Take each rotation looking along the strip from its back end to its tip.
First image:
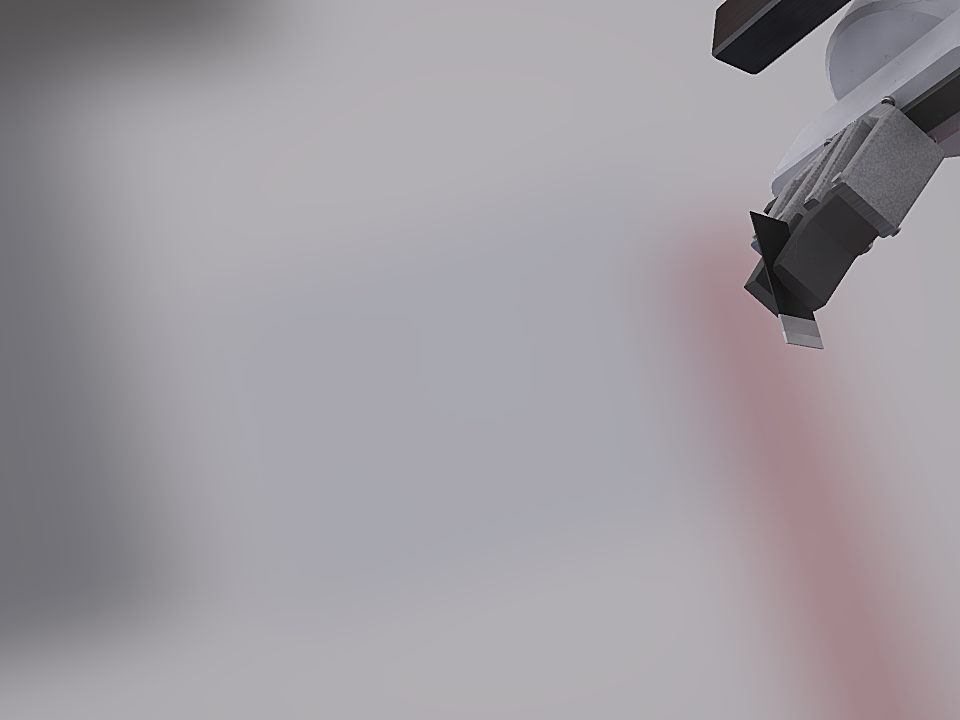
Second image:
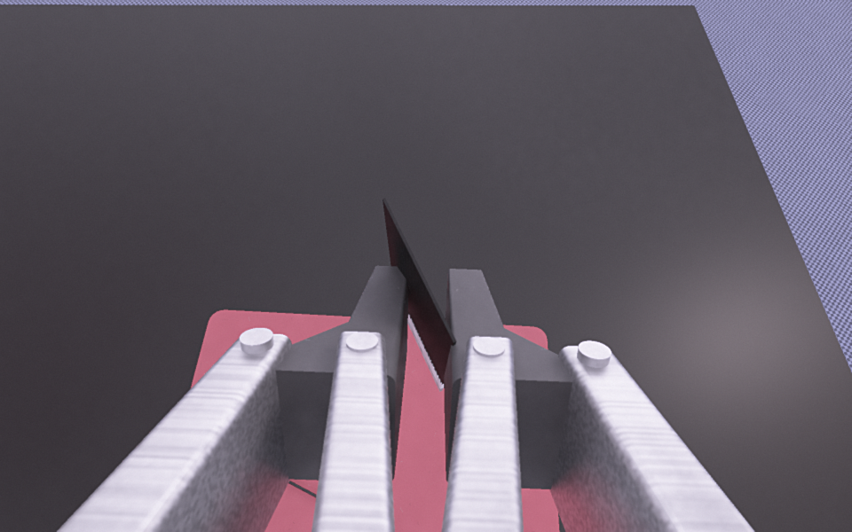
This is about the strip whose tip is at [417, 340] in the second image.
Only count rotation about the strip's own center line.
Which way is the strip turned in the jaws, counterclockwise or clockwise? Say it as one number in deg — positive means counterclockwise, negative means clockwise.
+27.1
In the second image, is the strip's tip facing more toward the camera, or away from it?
Away
